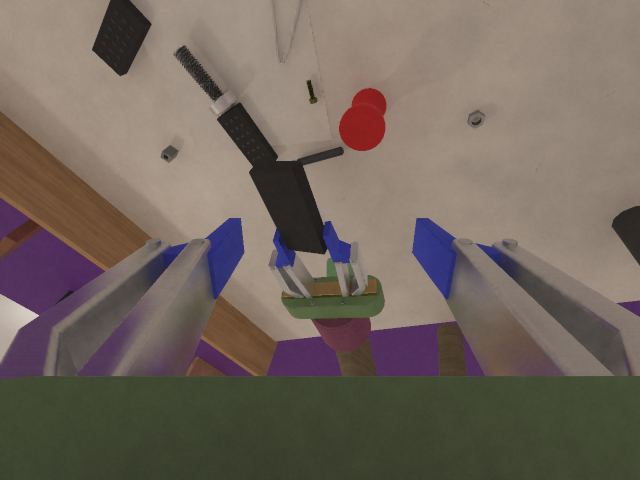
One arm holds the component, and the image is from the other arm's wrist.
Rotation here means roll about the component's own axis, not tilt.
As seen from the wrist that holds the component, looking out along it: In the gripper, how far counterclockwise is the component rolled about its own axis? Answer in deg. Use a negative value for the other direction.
+15

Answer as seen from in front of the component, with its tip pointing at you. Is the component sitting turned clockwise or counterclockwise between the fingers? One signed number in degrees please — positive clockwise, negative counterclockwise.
+15

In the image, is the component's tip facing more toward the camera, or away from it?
Toward
